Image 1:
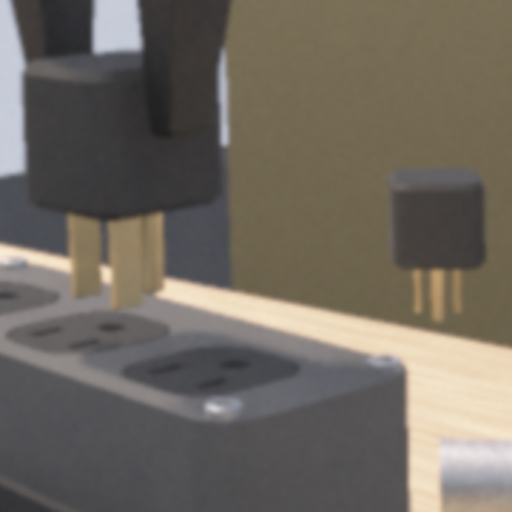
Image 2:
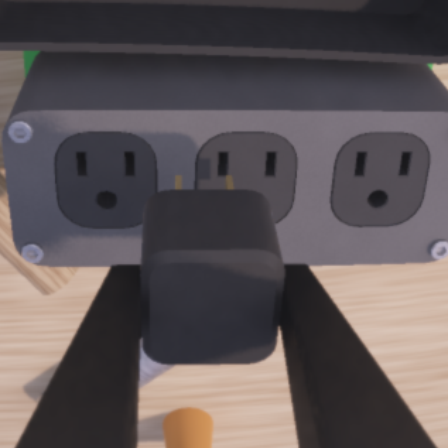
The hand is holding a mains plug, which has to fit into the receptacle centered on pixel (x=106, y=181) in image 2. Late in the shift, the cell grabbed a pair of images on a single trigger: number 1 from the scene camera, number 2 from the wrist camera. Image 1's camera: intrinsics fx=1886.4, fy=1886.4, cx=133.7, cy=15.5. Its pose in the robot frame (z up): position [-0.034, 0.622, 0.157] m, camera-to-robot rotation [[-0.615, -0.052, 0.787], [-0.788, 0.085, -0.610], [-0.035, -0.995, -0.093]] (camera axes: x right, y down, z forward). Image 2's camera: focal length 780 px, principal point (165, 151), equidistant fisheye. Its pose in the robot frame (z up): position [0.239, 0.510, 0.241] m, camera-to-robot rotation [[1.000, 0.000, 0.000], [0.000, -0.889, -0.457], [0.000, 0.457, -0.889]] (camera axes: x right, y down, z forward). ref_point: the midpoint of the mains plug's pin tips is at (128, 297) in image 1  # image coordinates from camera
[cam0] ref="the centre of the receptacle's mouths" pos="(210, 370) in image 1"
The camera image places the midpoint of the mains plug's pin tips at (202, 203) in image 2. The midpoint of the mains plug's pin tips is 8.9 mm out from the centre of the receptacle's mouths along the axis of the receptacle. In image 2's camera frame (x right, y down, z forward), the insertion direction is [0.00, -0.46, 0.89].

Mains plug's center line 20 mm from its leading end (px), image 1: (124, 194)
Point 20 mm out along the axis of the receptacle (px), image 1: (207, 261)
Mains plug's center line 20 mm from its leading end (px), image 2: (206, 246)
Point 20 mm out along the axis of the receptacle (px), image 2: (100, 222)
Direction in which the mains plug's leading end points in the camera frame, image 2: [0.00, -0.46, 0.89]
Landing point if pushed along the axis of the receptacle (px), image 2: (201, 185)
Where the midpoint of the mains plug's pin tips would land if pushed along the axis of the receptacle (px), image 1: (130, 342)
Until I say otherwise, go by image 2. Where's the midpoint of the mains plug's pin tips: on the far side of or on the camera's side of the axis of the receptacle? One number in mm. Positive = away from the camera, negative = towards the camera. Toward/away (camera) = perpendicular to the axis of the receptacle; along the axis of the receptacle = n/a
0.5
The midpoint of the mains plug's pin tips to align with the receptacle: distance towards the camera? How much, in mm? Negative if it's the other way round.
0.5
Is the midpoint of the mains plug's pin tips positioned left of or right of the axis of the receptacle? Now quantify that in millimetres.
25.4 mm right
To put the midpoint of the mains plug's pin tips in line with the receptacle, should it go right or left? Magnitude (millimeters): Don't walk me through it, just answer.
25.4 mm left
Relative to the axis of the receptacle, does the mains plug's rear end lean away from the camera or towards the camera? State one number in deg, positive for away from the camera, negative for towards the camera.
0
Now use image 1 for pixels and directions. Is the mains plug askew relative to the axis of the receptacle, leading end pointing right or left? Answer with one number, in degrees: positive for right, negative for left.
0
